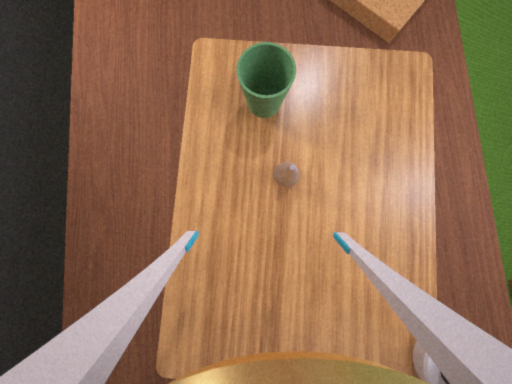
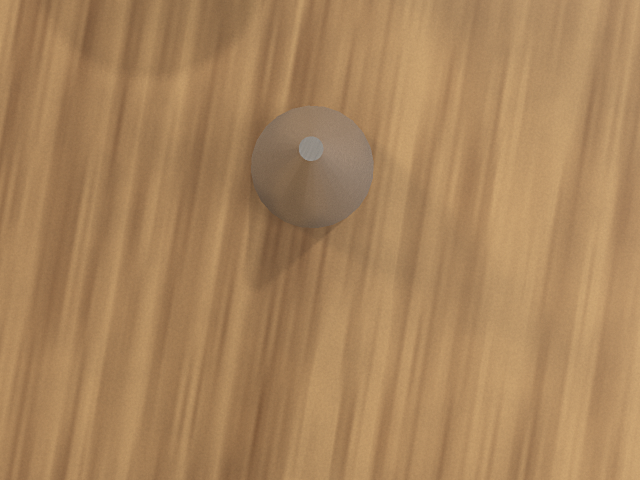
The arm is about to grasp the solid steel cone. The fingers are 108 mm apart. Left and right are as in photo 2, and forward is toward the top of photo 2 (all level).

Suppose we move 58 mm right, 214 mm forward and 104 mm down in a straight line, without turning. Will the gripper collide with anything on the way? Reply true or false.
true
